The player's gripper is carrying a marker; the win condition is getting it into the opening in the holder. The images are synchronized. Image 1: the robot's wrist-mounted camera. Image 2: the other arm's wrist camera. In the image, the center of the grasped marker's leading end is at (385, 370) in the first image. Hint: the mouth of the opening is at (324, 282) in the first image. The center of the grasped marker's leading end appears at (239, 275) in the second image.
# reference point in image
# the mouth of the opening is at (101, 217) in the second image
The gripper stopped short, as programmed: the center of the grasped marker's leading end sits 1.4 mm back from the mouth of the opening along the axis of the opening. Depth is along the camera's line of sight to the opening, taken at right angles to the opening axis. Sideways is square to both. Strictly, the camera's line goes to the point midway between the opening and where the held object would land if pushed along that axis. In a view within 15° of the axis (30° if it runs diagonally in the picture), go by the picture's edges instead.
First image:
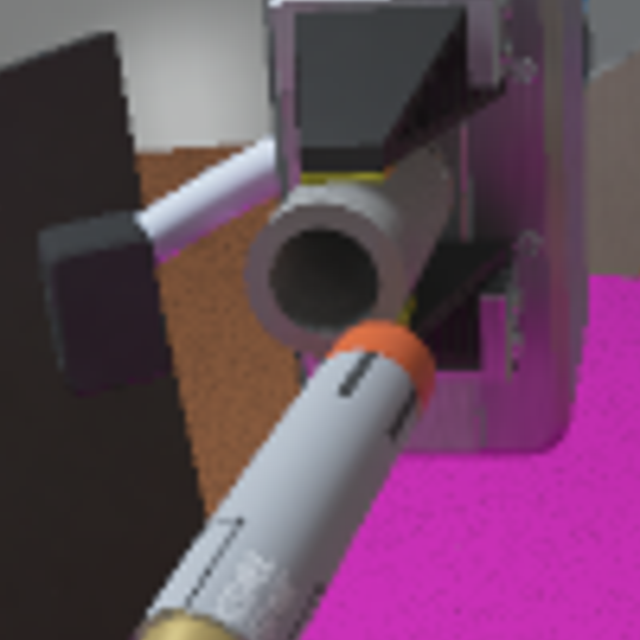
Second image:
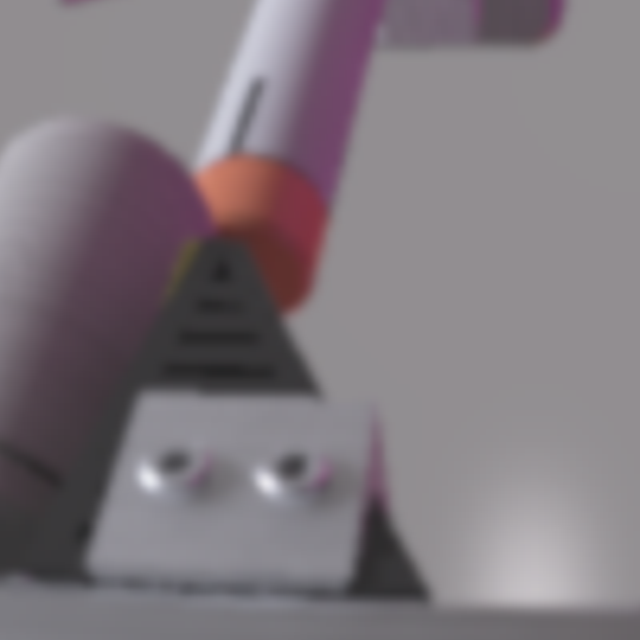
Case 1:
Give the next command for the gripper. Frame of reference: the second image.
Tilt the marker's tail end 6 degrees farther from the camera, pivoting on its leading end. Move the marker 16 mm left and 2 mm closer to the camera. Then push it straight in.
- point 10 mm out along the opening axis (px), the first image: (308, 306)
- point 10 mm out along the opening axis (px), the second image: (125, 163)
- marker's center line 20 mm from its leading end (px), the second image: (275, 156)
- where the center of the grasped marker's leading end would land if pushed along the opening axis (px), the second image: (237, 283)
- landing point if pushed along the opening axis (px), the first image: (386, 366)
